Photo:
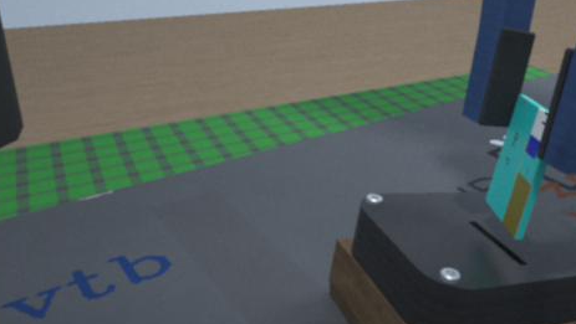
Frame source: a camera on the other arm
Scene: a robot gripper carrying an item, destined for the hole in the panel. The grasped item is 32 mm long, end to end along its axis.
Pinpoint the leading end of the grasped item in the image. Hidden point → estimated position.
[502, 219]
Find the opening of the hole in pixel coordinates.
[496, 241]
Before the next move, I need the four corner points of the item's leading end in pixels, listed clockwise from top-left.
[485, 200], [491, 201], [521, 240], [514, 239]
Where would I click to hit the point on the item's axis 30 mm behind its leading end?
[536, 113]
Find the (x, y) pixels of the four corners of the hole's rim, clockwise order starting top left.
[468, 221], [475, 221], [528, 264], [520, 265]
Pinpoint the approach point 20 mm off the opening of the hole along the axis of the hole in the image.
[514, 172]
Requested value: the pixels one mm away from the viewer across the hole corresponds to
1.5
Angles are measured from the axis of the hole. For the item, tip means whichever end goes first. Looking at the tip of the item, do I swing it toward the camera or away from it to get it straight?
Away
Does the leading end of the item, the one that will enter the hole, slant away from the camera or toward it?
toward
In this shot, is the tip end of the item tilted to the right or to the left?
It's tilted to the left.
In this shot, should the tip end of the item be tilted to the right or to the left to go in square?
It should be tilted to the right.
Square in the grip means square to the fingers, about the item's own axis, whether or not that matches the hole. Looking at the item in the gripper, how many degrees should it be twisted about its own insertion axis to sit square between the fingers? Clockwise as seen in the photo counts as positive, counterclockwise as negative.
-18°
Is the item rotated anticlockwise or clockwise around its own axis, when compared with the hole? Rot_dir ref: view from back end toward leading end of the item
Clockwise
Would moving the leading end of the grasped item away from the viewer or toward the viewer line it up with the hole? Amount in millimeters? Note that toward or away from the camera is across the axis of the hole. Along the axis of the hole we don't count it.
Away, 0.1 mm
